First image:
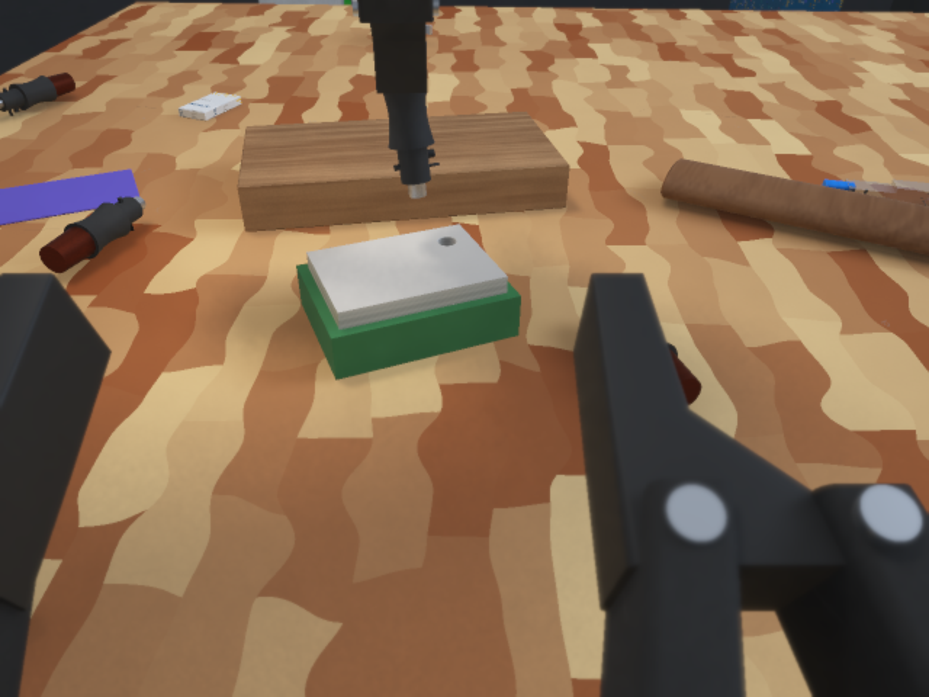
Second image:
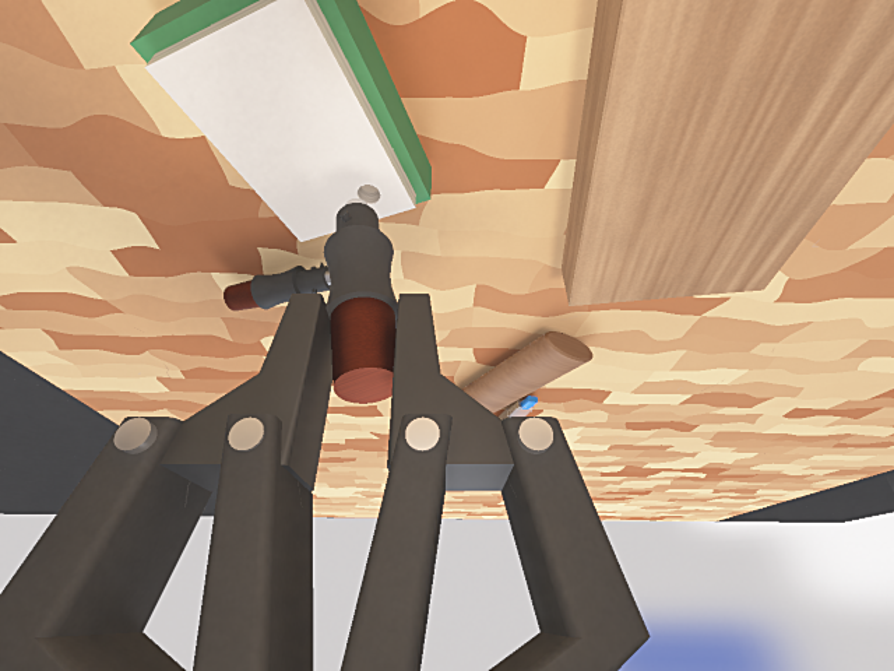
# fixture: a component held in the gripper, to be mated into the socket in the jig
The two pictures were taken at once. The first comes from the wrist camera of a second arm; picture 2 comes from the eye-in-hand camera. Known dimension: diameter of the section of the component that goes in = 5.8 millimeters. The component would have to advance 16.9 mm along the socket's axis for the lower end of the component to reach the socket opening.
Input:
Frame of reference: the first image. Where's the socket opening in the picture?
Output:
(447, 241)
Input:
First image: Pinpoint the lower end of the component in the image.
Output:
(418, 195)
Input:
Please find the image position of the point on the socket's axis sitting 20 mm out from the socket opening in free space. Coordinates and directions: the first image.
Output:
(447, 186)
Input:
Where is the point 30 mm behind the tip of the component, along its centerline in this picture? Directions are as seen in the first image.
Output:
(406, 101)
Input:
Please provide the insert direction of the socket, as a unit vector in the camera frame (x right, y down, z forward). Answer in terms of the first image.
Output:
[-0.01, 0.81, 0.58]
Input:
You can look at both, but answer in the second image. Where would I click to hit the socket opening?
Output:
(368, 194)
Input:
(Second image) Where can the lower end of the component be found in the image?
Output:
(356, 208)
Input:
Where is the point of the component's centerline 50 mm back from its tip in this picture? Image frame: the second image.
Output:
(367, 382)
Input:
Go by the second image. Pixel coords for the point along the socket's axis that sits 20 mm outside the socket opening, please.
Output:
(361, 245)
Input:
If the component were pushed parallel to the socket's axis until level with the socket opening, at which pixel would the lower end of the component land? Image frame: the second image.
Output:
(363, 164)
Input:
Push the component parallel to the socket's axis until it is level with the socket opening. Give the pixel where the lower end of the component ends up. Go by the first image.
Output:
(419, 241)
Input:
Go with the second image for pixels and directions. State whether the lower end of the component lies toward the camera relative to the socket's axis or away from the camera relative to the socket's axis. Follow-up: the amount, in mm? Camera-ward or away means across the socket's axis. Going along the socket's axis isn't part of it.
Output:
Toward, 9.2 mm
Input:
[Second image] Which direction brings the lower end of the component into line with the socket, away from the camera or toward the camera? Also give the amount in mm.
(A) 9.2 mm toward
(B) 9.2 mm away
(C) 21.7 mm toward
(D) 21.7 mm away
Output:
B
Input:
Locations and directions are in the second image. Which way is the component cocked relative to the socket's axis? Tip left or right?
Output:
Left
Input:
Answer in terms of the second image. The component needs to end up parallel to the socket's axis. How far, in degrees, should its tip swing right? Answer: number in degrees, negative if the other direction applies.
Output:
7
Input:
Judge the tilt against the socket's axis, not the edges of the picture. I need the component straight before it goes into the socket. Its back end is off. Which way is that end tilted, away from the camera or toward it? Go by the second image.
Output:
Toward the camera.
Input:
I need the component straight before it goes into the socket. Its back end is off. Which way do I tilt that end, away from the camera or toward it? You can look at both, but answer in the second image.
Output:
Away from the camera.
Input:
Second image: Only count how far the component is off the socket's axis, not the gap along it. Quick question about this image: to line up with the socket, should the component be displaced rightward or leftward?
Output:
It should be displaced rightward.
